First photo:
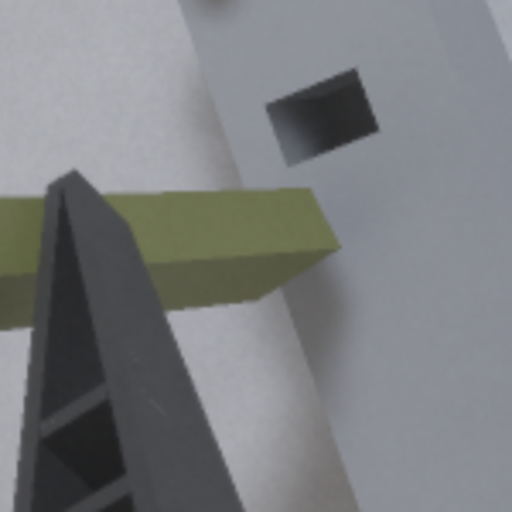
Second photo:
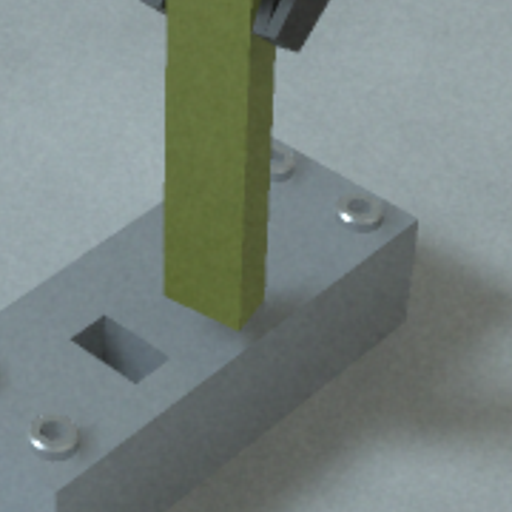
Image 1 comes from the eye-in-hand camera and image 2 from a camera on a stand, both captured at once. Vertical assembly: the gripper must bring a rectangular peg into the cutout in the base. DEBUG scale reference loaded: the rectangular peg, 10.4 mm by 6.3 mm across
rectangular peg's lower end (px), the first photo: (283, 244)

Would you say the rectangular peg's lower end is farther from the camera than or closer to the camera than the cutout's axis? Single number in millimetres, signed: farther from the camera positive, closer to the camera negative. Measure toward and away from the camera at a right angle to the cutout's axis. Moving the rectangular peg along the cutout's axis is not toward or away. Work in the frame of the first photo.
+4.5

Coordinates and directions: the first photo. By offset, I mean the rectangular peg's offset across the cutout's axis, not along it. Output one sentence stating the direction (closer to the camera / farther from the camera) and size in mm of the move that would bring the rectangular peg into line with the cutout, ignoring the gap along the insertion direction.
Move it 4.5 mm closer to the camera.
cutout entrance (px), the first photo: (321, 117)
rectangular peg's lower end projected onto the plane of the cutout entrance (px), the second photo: (210, 333)
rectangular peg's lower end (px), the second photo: (213, 297)

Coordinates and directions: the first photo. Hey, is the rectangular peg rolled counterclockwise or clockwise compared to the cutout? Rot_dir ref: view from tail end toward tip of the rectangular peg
counterclockwise

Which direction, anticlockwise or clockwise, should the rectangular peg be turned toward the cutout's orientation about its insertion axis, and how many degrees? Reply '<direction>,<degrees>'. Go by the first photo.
clockwise,10

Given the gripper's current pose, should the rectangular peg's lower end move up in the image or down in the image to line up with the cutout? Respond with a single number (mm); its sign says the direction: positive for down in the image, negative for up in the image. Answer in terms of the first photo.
-10.7
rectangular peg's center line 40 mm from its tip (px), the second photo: (220, 45)
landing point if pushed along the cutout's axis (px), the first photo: (307, 237)
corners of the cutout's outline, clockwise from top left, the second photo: (69, 339), (104, 314), (171, 358), (135, 384)
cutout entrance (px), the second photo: (120, 348)

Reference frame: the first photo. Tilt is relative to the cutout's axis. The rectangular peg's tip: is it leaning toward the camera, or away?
toward

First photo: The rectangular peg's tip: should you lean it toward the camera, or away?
away
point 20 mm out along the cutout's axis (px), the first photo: (234, 133)

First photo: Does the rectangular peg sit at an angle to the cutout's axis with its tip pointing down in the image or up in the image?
down

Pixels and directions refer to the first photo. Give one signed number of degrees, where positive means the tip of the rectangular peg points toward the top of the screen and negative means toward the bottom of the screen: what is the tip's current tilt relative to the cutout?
-5

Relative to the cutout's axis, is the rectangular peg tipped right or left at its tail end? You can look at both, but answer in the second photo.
left
